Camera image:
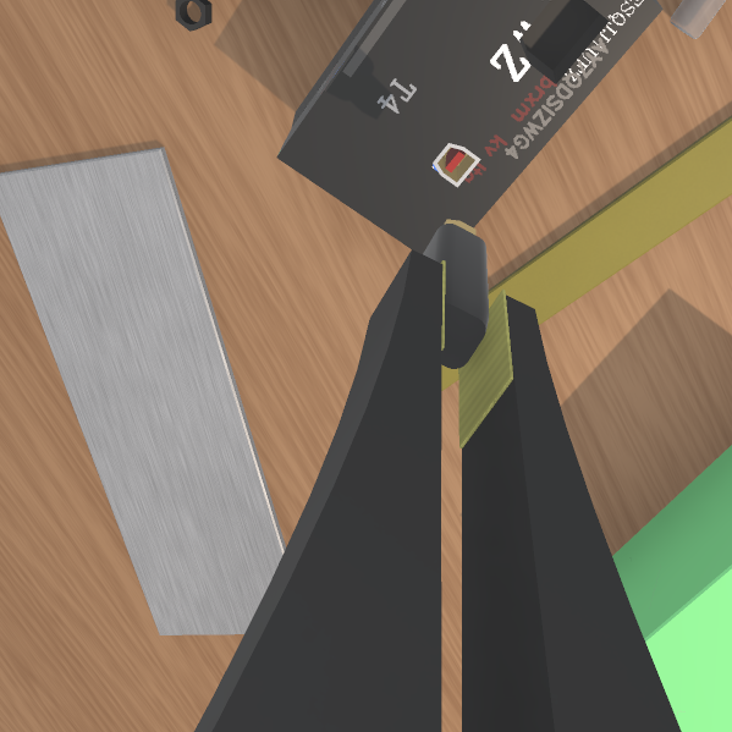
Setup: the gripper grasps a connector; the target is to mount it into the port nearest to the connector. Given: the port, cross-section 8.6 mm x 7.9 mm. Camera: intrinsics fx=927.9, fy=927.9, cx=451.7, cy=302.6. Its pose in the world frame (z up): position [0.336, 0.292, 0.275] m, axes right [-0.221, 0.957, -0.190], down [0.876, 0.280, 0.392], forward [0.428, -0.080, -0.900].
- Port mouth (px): (455, 163)
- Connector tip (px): (454, 235)
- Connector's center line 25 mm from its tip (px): (452, 276)
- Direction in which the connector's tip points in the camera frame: [0.02, -0.42, 0.91]
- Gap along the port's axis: 4.06 cm
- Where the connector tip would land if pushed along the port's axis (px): (458, 170)
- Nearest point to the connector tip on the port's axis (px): (450, 227)
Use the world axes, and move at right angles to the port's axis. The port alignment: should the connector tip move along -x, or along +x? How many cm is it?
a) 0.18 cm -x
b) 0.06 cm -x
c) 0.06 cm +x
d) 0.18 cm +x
a
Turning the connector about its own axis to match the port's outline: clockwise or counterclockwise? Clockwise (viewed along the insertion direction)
Clockwise
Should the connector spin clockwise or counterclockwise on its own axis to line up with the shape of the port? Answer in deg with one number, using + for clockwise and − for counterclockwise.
8
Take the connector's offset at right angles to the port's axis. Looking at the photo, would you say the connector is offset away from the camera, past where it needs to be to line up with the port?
Yes
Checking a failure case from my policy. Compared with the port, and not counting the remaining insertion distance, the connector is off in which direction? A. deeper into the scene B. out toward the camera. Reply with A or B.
A
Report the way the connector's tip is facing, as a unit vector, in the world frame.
[0.02, -0.17, -0.98]
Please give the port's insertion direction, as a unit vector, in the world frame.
[-0.09, -0.18, -0.98]
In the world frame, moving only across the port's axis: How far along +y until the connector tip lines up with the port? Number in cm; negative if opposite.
-0.14
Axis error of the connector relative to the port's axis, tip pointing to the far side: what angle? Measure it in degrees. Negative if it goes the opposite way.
6
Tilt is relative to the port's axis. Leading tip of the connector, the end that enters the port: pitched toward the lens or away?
Away
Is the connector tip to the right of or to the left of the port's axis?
Right
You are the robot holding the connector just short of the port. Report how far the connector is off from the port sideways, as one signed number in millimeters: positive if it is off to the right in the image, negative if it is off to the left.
+1.1 mm
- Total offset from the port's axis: 0.23 cm
